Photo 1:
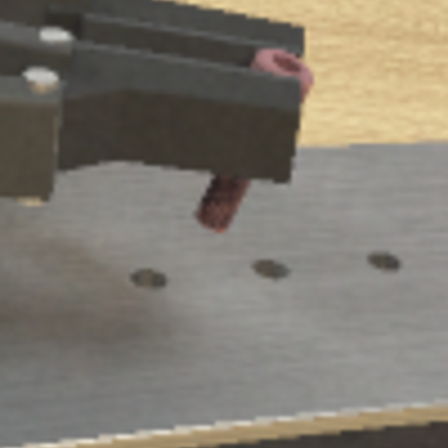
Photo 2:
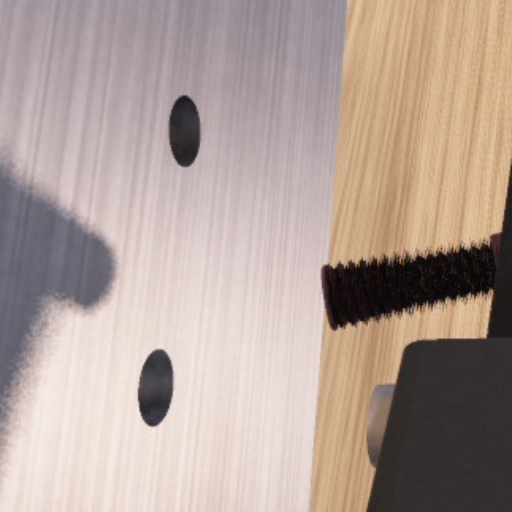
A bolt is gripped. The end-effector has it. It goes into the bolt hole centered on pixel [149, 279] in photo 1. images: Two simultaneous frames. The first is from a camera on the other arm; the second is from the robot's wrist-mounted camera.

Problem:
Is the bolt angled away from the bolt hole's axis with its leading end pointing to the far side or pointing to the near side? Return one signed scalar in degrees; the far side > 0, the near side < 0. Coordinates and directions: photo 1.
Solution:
3.9

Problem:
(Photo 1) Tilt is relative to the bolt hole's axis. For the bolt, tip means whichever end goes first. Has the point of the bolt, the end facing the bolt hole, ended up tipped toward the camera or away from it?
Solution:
Away from it

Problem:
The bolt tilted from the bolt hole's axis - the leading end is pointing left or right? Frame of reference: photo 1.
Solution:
Left

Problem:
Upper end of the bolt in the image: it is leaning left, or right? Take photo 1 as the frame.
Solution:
right

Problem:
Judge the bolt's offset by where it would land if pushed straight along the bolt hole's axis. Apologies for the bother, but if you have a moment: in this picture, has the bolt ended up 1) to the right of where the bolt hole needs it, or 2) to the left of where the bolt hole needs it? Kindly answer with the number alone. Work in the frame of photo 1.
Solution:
1

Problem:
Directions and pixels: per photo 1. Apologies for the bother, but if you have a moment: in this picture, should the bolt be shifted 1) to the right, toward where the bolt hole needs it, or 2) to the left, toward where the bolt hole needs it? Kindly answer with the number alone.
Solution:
2
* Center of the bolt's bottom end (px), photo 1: (211, 221)
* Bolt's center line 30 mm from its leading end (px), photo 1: (284, 70)
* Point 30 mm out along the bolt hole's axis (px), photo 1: (168, 114)
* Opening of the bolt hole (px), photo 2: (156, 387)
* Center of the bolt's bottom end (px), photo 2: (327, 298)
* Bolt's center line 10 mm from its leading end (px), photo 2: (443, 276)
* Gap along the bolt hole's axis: 12 mm
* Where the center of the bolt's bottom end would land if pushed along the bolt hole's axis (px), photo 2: (186, 298)
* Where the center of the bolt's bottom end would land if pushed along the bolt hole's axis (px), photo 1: (202, 287)
